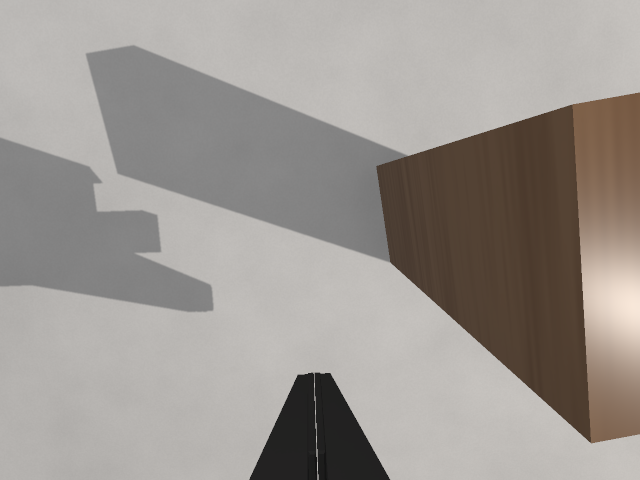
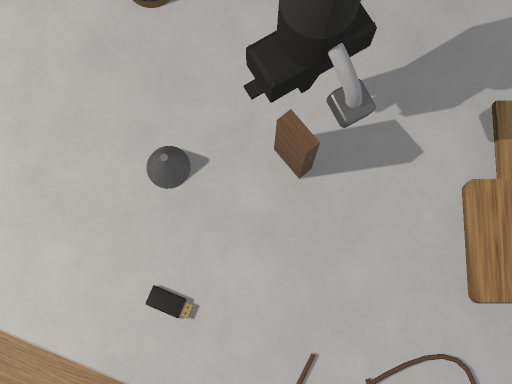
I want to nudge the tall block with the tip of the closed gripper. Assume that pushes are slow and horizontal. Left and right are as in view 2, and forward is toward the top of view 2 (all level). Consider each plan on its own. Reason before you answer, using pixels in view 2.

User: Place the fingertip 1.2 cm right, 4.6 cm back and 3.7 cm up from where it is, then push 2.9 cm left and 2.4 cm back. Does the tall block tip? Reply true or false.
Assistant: Center of mass: (295, 146)
Path: (319, 120) to (287, 145)
The push is 8.2 cm up, and the edge of the base is 0.8 cm past the center of mass.
Tipping takes table friction over about 0.1, and most tables have more.
Answer: true

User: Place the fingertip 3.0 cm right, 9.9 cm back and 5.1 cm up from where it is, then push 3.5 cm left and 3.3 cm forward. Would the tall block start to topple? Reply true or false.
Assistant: Center of mass: (295, 146)
Path: (340, 172) to (301, 136)
The push is 9.6 cm up, and the edge of the base is 2.1 cm past the center of mass.
Tipping takes table friction over about 0.2, and most tables have more.
Answer: true
